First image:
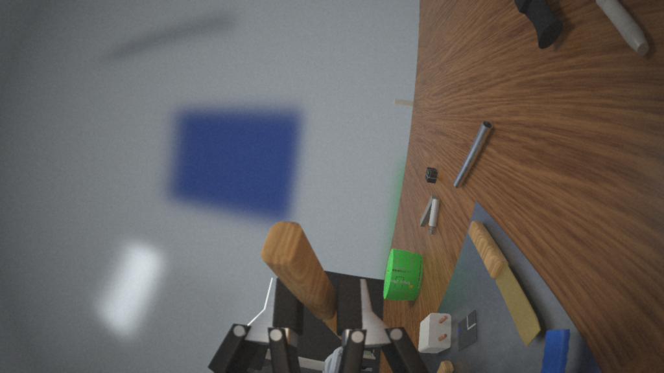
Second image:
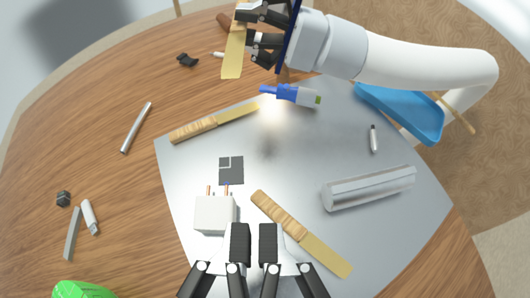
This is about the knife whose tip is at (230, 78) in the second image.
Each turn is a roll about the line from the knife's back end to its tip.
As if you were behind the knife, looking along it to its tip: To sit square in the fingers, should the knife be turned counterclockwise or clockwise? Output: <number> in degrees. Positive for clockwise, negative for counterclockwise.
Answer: -12.0
